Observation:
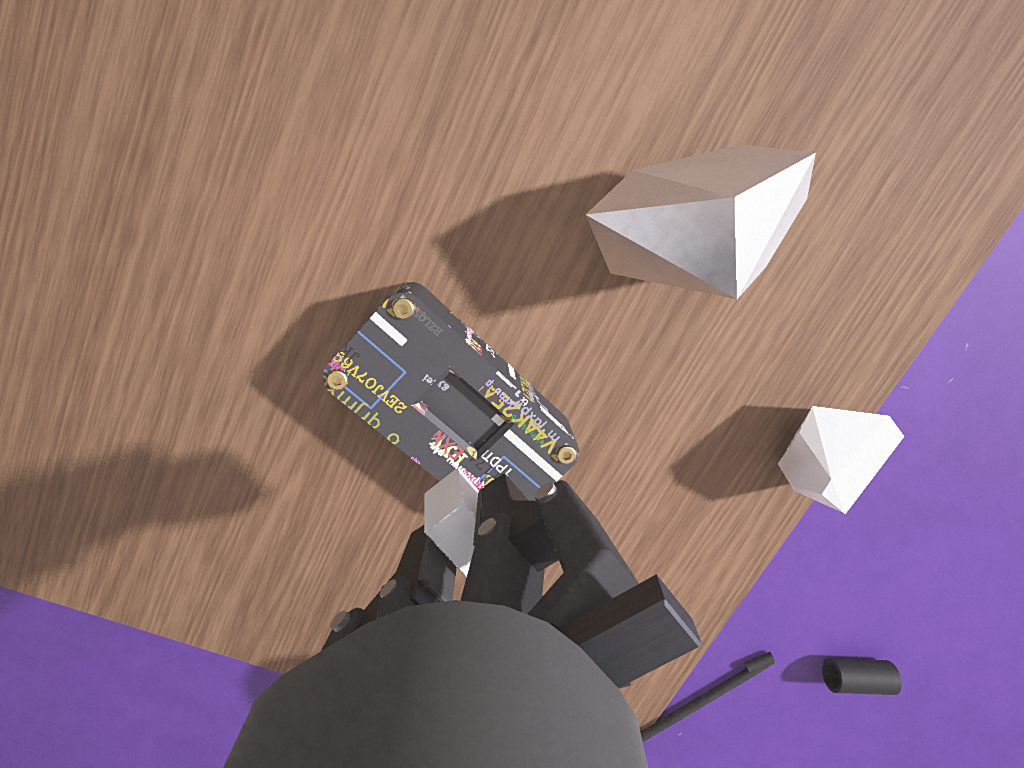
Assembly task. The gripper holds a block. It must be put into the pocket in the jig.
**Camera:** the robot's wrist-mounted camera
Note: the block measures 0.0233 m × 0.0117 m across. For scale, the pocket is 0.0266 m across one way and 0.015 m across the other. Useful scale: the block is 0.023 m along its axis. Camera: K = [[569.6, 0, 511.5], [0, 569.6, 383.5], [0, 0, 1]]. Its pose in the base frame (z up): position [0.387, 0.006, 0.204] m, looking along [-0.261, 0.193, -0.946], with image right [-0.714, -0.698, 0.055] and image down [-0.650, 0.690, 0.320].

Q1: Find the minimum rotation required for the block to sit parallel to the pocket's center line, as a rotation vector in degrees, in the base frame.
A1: [-8, 0, 0]
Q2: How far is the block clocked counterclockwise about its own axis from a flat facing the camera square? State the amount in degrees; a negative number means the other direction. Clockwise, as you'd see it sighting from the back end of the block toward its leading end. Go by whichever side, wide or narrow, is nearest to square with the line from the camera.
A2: 29.4
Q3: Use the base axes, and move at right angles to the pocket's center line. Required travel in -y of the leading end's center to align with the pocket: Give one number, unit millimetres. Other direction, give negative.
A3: 7
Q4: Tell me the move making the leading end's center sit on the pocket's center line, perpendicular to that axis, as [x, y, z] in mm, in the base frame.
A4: [9.8, -7.4, 0.0]
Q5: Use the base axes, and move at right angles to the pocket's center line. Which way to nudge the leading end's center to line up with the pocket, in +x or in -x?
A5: +x
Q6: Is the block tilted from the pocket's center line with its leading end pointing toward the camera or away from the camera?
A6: away
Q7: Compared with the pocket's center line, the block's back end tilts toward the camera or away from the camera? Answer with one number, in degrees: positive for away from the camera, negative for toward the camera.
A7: -5.6
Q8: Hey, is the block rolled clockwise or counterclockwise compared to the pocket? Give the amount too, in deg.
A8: clockwise, 9.0 degrees
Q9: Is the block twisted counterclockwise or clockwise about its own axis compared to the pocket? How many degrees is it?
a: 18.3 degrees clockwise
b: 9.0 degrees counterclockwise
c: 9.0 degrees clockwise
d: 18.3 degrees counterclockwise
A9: c
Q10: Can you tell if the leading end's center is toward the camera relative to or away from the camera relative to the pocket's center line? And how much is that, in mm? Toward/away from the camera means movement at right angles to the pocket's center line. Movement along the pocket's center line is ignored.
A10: away, 12 mm
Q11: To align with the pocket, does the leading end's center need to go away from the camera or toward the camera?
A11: toward
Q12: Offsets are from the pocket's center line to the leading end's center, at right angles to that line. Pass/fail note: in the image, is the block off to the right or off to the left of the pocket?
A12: Off to the right
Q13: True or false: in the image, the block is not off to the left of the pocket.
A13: True
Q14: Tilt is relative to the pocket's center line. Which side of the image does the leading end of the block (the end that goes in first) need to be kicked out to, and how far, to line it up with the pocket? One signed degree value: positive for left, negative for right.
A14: -5.1°
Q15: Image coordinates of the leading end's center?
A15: (467, 509)
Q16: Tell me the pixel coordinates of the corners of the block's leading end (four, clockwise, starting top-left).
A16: (424, 492), (458, 466), (509, 525), (476, 550)
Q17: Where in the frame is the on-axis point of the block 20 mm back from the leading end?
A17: (473, 545)
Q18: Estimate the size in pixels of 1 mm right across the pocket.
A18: 3.0
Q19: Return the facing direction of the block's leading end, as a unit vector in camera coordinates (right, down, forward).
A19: [-0.15, -0.23, 0.96]
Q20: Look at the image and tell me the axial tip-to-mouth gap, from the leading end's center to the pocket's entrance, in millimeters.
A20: 41 mm
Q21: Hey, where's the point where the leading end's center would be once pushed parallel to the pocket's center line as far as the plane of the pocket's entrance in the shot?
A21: (469, 447)
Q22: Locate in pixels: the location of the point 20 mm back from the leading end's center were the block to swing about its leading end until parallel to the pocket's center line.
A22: (466, 552)
